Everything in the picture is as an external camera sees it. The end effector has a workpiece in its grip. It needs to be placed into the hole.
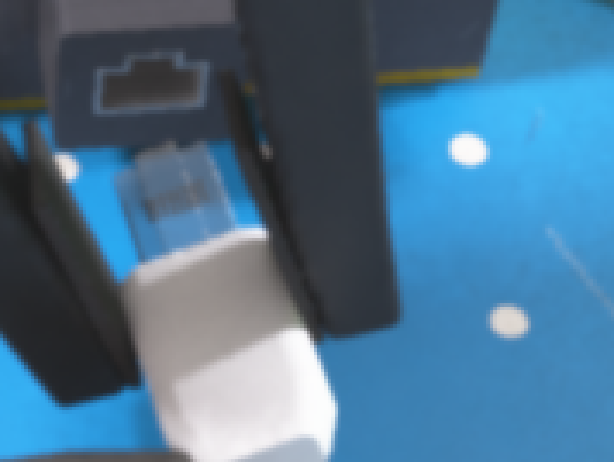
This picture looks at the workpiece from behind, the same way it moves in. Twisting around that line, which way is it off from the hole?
Counterclockwise.

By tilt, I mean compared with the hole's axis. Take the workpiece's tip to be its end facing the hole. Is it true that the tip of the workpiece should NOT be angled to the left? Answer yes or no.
yes

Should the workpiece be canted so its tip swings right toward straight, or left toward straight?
Right

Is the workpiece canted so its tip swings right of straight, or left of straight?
Left
